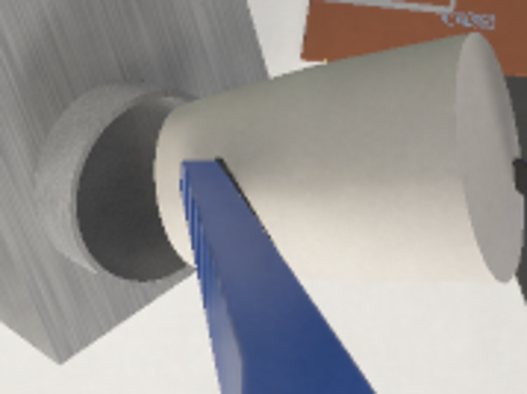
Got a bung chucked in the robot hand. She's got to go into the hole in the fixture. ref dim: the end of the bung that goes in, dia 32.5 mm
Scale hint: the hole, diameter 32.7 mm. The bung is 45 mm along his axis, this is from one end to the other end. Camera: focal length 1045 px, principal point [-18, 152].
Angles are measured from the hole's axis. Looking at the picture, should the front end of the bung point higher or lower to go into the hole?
higher

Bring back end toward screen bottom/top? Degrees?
Toward screen bottom, 24°

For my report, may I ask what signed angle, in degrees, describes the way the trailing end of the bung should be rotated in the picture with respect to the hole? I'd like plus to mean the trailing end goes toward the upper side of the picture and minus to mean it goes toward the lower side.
-24°

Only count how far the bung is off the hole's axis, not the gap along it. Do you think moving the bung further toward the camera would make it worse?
Yes

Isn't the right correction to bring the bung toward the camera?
No

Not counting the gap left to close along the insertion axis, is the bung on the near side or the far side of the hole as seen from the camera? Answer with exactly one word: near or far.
near

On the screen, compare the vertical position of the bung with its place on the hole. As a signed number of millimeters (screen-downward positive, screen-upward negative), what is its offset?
-3.2 mm

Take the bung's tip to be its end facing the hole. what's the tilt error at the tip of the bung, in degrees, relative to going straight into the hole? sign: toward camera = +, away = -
+19°

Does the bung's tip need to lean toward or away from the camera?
It needs to lean away from the camera.
